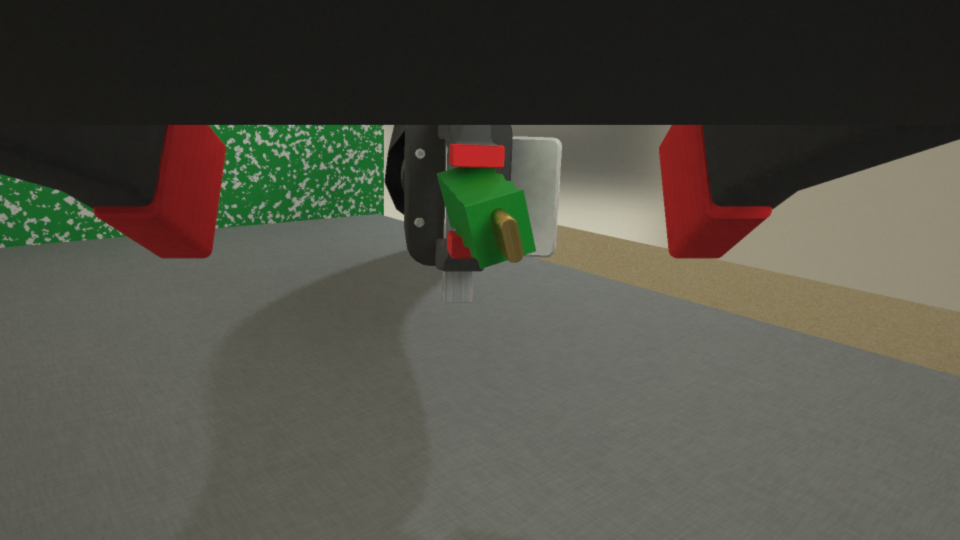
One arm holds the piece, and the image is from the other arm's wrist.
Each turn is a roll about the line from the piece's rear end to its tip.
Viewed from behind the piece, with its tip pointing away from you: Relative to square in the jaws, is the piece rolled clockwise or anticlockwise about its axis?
Clockwise
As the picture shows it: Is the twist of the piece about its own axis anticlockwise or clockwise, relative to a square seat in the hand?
Anticlockwise
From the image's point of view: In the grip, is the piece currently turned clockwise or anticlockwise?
Anticlockwise
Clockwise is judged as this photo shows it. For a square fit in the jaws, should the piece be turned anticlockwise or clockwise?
Clockwise
